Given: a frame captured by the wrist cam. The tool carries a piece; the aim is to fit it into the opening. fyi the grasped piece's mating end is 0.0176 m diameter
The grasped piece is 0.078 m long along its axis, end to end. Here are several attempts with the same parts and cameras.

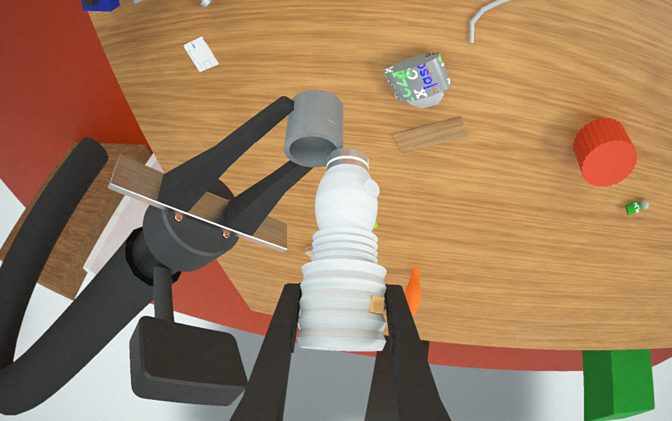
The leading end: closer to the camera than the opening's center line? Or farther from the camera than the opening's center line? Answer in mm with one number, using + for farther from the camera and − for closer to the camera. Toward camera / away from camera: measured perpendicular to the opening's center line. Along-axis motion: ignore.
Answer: 4.0
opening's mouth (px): (313, 151)
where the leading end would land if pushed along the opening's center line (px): (347, 157)
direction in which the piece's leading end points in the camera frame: [0.04, -0.91, 0.42]

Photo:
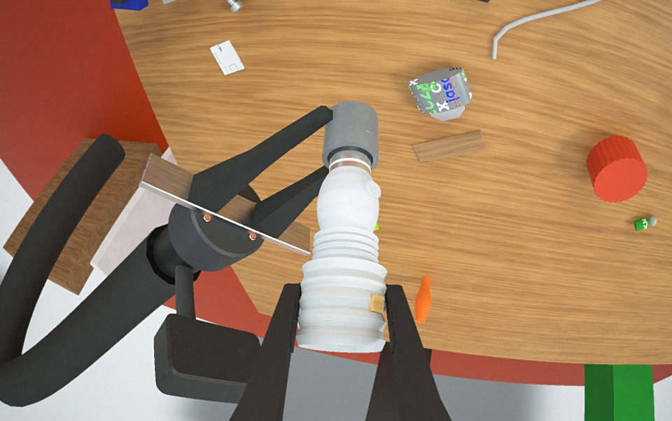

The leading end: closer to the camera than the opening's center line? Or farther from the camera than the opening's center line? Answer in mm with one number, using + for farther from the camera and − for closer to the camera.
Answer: -0.9
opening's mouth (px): (350, 159)
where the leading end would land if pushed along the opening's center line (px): (350, 158)
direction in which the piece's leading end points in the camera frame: [0.06, -0.89, 0.46]

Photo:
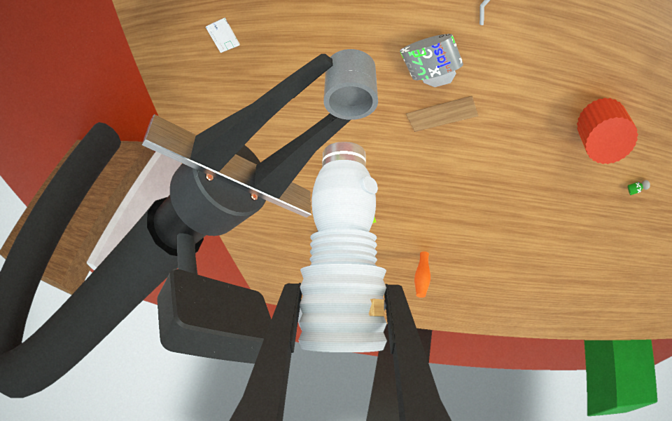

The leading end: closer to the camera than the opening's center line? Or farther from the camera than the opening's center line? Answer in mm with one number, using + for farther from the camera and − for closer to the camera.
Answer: 0.6
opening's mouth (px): (350, 102)
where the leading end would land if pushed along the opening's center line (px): (344, 102)
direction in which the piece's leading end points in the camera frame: [0.01, -0.94, 0.33]
